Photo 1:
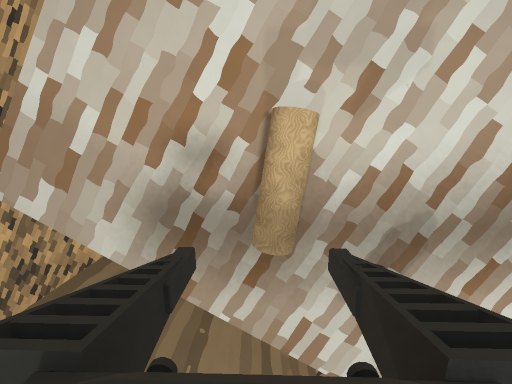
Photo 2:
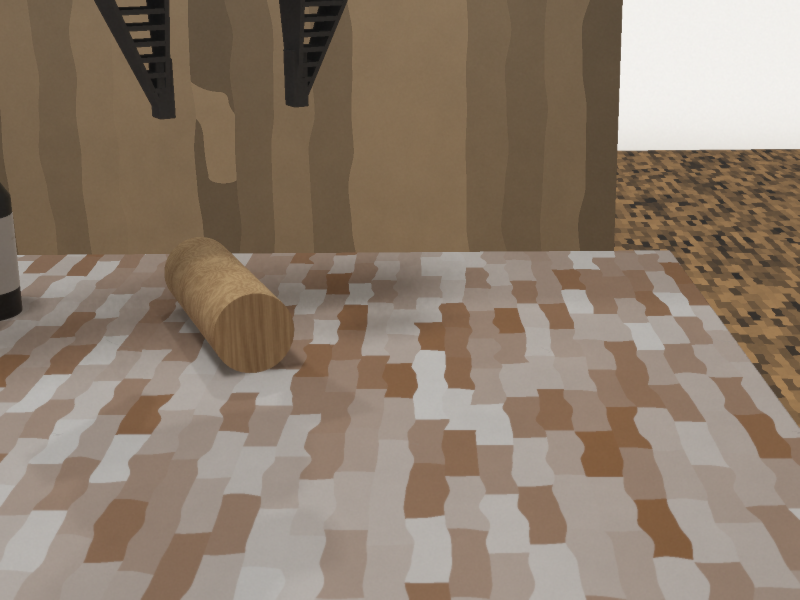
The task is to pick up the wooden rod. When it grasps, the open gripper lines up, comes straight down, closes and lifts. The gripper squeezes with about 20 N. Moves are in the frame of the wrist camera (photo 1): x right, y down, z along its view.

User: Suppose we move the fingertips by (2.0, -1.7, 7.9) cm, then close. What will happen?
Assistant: It slips out of the fingers as they lift.
